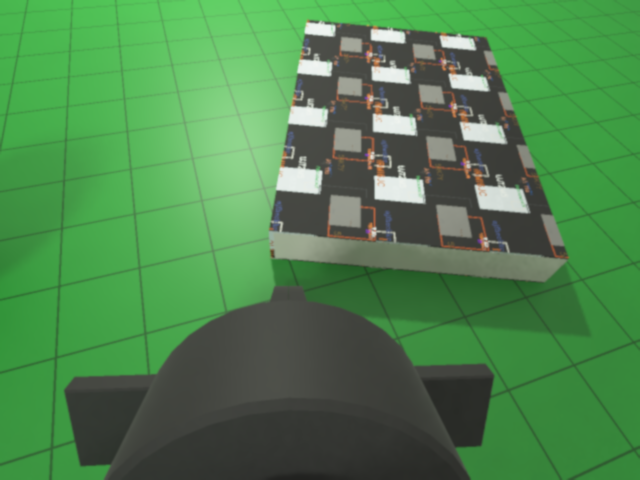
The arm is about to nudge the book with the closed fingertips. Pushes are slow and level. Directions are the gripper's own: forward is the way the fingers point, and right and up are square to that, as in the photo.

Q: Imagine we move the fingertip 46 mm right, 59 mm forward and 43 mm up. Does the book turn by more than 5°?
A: No.

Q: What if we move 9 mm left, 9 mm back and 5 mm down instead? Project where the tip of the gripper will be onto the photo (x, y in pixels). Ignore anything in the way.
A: (267, 313)

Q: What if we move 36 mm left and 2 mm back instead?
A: (204, 296)
